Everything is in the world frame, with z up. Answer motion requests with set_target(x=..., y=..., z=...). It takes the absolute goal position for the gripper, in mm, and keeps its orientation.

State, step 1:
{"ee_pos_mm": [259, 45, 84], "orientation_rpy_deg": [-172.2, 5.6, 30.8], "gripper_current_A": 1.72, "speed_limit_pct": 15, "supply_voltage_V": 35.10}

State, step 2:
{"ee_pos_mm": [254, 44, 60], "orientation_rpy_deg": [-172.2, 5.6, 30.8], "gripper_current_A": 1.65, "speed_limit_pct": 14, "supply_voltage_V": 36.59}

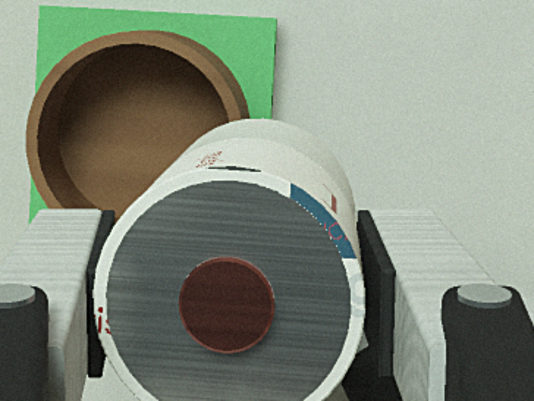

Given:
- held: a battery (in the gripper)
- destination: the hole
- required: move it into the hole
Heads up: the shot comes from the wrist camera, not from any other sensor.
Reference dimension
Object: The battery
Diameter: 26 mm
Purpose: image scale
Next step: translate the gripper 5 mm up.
set_target(x=254, y=44, z=65)

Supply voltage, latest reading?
36.59 V

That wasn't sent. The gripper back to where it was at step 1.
set_target(x=259, y=45, z=84)
